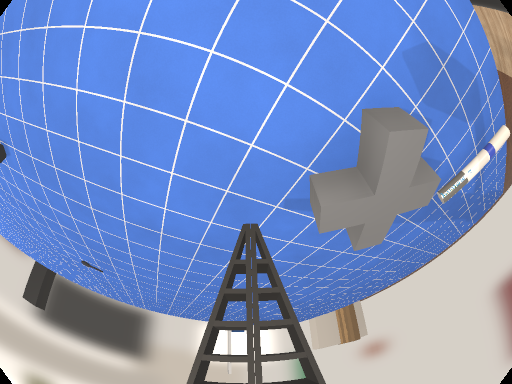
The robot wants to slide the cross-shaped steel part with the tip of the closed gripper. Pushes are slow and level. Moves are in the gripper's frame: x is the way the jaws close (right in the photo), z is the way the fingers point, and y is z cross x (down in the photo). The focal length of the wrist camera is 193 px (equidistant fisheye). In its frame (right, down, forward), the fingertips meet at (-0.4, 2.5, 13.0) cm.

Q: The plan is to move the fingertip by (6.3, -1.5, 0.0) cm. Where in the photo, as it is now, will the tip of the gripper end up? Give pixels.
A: (342, 211)

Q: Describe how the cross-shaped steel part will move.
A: It slides along with almost no turn.
